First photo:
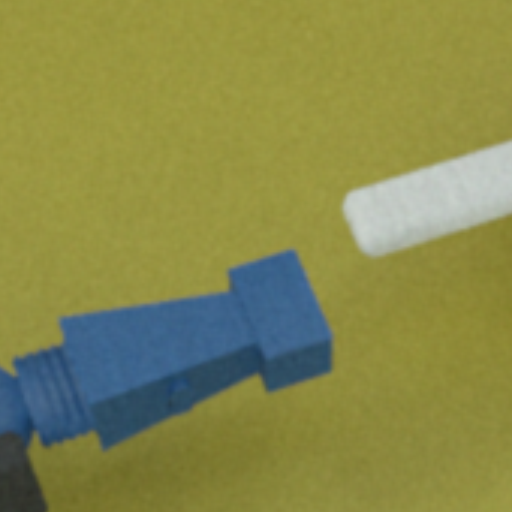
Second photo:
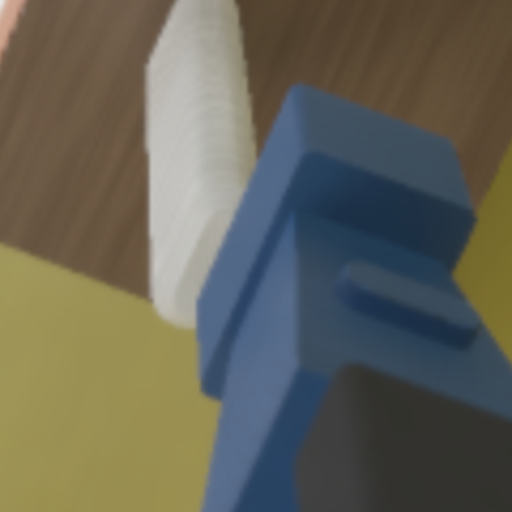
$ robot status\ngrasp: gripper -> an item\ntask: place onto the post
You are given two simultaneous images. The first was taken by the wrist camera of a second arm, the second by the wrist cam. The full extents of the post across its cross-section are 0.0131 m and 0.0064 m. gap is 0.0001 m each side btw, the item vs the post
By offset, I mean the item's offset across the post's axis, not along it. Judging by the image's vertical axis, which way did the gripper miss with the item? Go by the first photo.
Down
